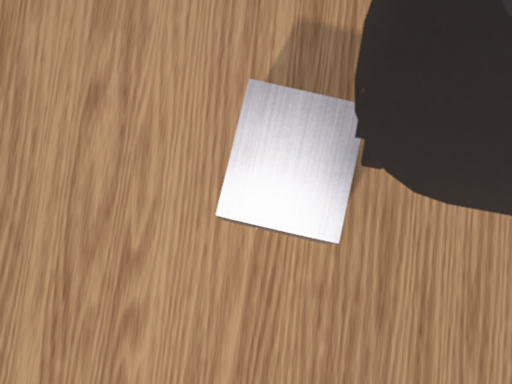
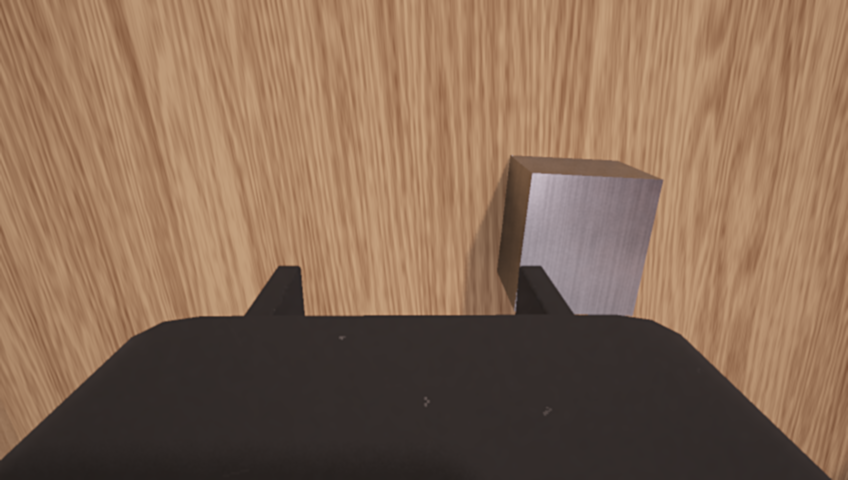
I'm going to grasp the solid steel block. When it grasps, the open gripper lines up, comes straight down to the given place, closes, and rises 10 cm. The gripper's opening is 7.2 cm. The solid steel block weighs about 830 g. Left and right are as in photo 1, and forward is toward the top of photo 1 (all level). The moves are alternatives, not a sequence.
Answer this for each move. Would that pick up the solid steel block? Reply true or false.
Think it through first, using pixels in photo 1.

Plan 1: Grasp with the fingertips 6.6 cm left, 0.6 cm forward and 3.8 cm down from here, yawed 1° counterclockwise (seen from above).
Open fingertips: (206, 148) and (374, 176)
Their height above the table: 2.2 cm
Way in: clear.
The fingers overlap it by 1.8 cm from their tips.
Width at the pads: 4.8 cm
Once gripped, the pads press on it head-on.
Weight: about 830 g
Center of mass: (289, 167), 0.2 cm horizontally from the middle of where it's gripped
The pads can hold that.
Answer: true

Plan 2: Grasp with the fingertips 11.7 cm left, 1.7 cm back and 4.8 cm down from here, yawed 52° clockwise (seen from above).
Open fingertips: (138, 146) and (210, 291)
Their height above the table: 1.2 cm
Way in: clear.
Between the pads: nothing. They close 0.8 cm to the side of it.
Answer: false

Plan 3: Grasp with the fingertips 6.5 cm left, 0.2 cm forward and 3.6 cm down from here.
Open fingertips: (209, 154) and (378, 185)
Their height above the table: 2.4 cm
Way in: clear.
The fingers overlap it by 1.6 cm from their tips.
Width at the pads: 4.8 cm
Once gripped, the pads press on it head-on.
Weight: about 830 g
Center of mass: (289, 167), 0.1 cm horizontally from the middle of where it's gripped
The pads can hold that.
Answer: true

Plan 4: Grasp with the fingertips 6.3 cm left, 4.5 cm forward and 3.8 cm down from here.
Open fingertips: (215, 57) and (378, 87)
Their height above the table: 2.2 cm
Way in: clear.
Between the pads: nothing. They close 0.2 cm to the side of it.
Answer: false

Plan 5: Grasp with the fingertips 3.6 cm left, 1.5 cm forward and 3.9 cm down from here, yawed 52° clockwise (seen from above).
Open fingertips: (320, 69) and (401, 215)
Their height above the table: 2.1 cm
Way in: clear.
The fingers overlap it by 1.9 cm from their tips.
They meet a corner or a slope.
That's too steep for friction to hold.
Answer: false

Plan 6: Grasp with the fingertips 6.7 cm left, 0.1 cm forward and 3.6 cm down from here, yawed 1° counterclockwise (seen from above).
Open fingertips: (204, 157) and (373, 185)
Their height above the table: 2.4 cm
Way in: clear.
The fingers overlap it by 1.6 cm from their tips.
Width at the pads: 4.8 cm
Once gripped, the pads press on it head-on.
Weight: about 830 g
Center of mass: (289, 167), 0.3 cm horizontally from the middle of where it's gripped
The pads can hold that.
Answer: true

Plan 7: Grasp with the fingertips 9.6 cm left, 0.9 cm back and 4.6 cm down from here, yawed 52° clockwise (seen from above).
Open fingertips: (184, 127) and (258, 273)
Their height above the table: 1.4 cm
Way in: clear.
The fingers overlap it by 2.6 cm from their tips.
They meet a corner or a slope.
That's too steep for friction to hold.
Answer: false

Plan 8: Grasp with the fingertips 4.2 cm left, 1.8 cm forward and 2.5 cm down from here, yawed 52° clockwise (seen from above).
Open fingertips: (311, 49) and (397, 205)
Their height above the table: 3.5 cm
Way in: clear.
The fingers overlap it by 0.5 cm from their tips.
They meet a corner or a slope.
That's too steep for friction to hold.
Answer: false
